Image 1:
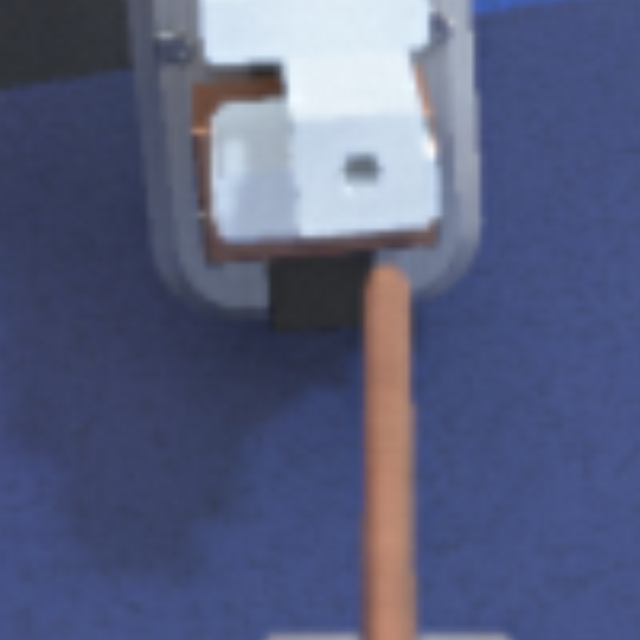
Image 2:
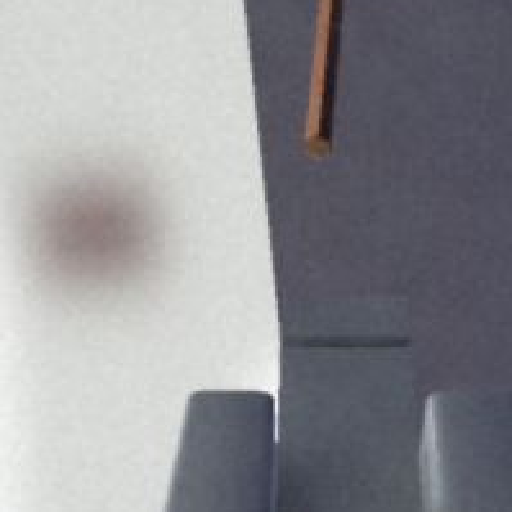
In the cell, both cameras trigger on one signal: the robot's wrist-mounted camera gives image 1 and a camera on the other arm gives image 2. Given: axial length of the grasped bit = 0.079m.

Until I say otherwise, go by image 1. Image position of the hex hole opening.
(360,173)
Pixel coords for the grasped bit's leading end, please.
(387,281)
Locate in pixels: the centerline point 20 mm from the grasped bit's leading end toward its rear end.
(387,416)
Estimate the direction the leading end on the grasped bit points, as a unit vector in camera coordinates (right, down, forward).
[0.00, -0.43, 0.90]
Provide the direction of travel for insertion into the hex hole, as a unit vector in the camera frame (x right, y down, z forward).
[-0.07, -0.36, 0.93]
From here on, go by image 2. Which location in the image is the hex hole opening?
(341,341)
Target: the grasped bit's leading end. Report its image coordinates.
(317,147)
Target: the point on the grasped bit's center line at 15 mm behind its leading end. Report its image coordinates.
(326,57)
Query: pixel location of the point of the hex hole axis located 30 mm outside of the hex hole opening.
(336,134)
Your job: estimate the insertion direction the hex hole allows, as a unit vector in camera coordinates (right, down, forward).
[-0.04, 0.80, -0.60]
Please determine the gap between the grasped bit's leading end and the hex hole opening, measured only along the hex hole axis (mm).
28.5
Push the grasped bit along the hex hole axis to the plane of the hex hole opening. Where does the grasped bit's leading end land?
(319,344)
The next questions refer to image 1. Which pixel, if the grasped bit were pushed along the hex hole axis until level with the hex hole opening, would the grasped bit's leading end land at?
(364,151)
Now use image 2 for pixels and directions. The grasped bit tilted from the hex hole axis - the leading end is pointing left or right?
Left
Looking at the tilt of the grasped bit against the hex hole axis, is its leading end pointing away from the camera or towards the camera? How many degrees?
4° away
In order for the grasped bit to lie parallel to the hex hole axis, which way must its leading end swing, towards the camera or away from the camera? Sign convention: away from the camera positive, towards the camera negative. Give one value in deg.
-4
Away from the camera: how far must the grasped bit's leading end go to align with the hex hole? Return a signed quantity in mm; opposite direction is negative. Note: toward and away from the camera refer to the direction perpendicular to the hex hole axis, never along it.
-0.4
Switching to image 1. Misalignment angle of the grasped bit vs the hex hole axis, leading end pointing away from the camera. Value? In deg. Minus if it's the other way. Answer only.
-4
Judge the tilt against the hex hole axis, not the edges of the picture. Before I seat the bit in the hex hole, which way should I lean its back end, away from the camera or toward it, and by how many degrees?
Toward the camera, by 4 degrees.
